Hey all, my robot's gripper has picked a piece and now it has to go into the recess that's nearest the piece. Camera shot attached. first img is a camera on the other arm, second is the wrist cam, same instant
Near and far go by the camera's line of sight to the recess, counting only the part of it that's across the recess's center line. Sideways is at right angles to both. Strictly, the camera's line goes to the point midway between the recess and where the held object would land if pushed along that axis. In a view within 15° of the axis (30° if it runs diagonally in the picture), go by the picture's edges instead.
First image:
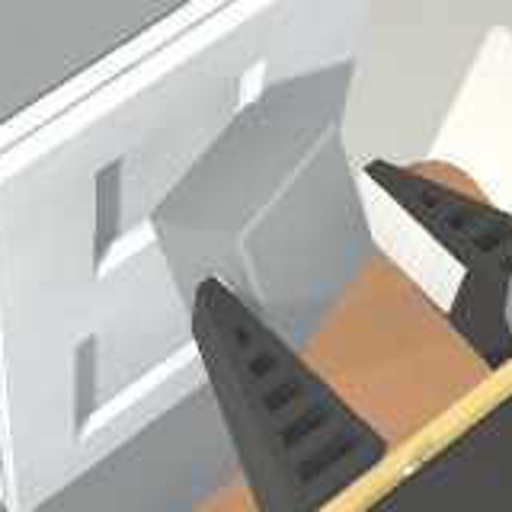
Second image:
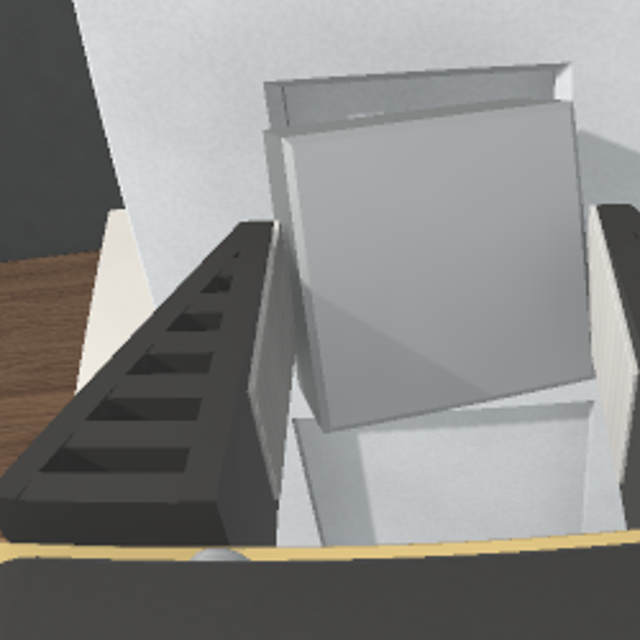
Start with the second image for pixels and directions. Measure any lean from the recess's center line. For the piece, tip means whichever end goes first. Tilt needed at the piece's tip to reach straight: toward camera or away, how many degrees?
Toward, 28°
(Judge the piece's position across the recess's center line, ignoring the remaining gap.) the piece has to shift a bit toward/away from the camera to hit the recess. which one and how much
away, 4 mm
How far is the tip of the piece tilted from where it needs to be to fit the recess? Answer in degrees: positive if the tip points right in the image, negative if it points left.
-14°
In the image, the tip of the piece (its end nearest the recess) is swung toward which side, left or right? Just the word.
left
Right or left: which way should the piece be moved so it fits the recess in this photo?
right
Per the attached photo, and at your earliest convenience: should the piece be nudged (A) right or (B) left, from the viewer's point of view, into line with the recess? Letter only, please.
A
